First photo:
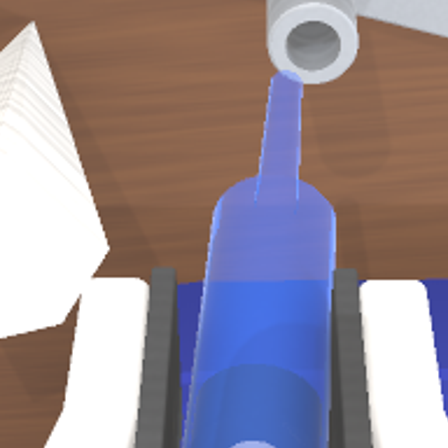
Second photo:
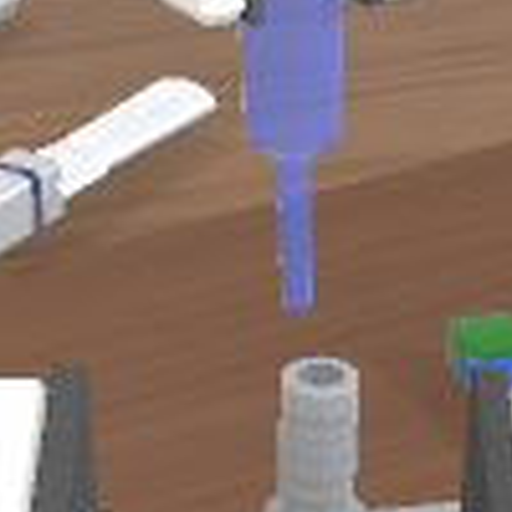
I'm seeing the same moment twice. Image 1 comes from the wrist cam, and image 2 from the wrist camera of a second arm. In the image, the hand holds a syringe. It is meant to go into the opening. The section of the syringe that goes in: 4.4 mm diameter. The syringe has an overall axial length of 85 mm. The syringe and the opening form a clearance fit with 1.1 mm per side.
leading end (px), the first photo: (286, 84)
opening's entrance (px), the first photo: (313, 46)
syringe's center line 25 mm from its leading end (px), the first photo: (274, 226)
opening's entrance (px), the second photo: (320, 374)
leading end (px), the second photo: (295, 304)
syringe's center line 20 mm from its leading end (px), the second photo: (292, 166)
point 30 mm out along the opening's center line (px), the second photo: (327, 167)
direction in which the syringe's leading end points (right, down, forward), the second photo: [0.02, 0.78, 0.63]
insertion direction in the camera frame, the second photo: [-0.02, 0.81, 0.59]
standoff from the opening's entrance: 11 mm
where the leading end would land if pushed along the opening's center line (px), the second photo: (293, 374)
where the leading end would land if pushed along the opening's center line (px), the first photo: (285, 34)

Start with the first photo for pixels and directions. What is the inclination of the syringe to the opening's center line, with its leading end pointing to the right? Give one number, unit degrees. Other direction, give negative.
+3.6

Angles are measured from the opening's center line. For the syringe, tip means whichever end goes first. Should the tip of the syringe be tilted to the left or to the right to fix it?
The tip should be tilted to the left.

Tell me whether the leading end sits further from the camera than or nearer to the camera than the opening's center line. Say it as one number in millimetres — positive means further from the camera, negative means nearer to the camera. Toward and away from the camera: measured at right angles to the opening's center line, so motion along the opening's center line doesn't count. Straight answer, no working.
-2

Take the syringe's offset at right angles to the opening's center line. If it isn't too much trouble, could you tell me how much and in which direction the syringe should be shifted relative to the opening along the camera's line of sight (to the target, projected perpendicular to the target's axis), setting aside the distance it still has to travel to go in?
2 mm away from the camera

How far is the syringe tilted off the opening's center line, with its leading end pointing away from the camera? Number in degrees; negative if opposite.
-1.3

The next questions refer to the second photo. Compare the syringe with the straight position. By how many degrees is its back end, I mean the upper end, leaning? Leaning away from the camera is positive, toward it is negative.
-3.0°

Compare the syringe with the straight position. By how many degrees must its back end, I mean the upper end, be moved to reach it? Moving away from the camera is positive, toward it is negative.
+3.0°
